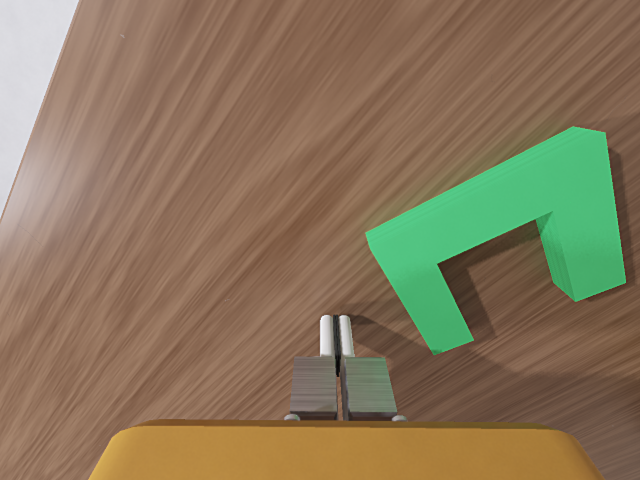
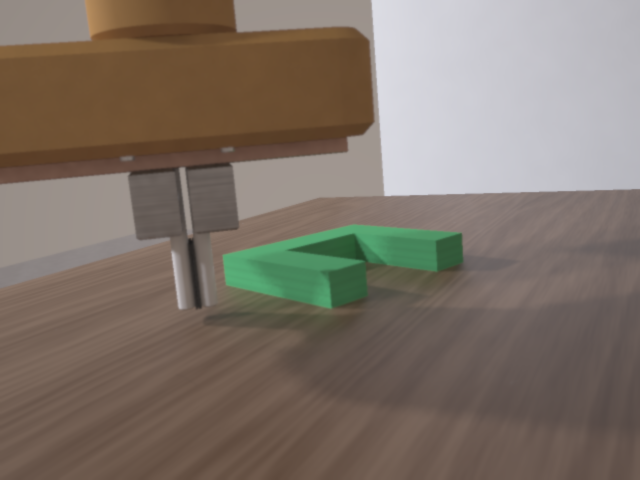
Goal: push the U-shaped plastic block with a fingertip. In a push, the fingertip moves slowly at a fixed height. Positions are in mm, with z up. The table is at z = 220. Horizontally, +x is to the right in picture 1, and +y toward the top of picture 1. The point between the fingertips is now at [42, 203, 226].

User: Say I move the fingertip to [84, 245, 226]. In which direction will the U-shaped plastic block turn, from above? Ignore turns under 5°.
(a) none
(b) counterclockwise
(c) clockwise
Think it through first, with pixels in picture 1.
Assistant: The push goes from [335, 324] to [430, 254].
In picture 1, it goes mostly right.
The center of mass is at [489, 246].
The push's line passes above the center of mass.
Pushing right, above the center of mass, turns it clockwise.
Answer: c

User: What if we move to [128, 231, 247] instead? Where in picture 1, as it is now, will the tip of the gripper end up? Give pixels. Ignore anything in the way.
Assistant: [550, 309]

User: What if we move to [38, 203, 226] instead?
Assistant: [328, 324]

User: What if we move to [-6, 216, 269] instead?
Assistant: [212, 383]
